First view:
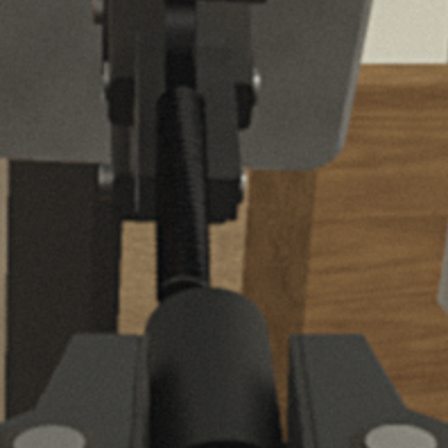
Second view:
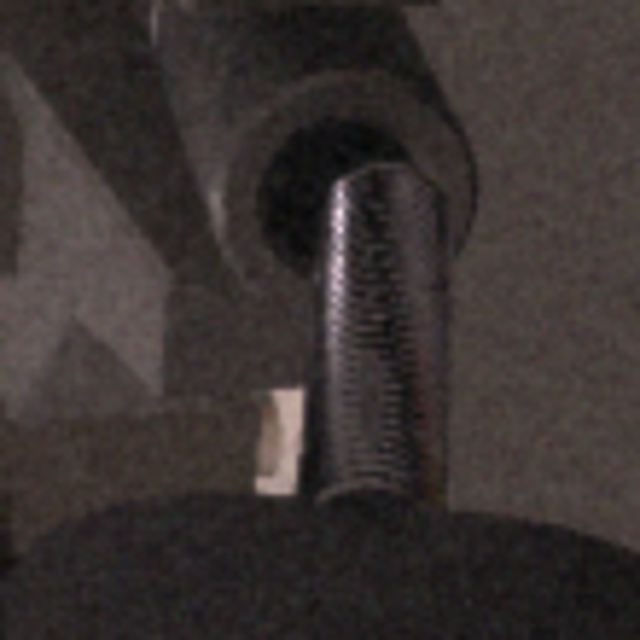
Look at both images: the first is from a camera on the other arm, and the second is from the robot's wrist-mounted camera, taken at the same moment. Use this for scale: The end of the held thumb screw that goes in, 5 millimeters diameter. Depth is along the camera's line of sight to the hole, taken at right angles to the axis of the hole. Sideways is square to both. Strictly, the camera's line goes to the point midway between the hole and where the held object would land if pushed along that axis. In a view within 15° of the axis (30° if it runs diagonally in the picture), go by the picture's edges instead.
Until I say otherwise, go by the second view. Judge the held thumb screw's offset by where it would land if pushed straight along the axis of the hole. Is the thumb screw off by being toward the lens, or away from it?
Toward the lens, 1.2 mm.
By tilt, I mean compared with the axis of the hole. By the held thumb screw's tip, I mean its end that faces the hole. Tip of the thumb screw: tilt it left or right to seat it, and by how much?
Left by 11°
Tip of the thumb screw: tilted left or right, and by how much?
Right by 11°
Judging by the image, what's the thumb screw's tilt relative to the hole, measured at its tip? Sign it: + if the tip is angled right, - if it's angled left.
11°
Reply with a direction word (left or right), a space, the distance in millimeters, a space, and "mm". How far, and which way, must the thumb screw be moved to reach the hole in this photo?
left 1.1 mm
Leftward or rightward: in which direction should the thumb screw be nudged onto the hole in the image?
Leftward
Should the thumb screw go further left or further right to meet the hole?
left
